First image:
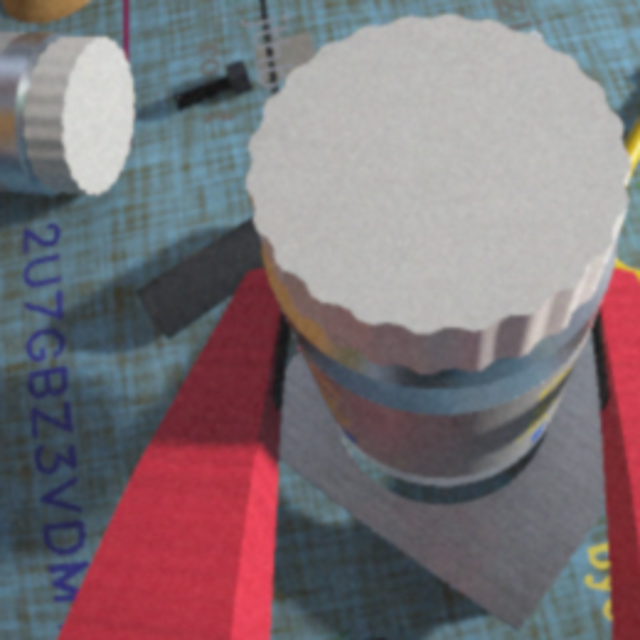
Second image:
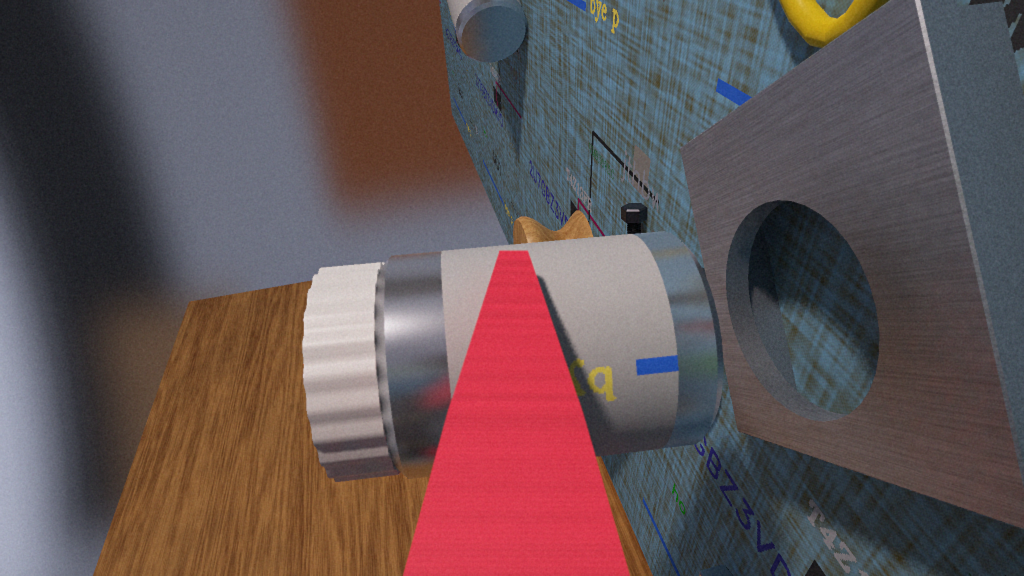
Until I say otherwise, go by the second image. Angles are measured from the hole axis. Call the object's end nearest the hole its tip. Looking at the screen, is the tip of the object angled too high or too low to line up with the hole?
Too low
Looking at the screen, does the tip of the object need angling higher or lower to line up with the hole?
Higher
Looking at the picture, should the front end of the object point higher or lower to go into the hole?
higher
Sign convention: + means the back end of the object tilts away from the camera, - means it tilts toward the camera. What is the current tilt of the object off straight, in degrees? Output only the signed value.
+4
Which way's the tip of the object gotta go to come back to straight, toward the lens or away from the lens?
Away
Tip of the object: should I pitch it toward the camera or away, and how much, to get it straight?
Away, 4°
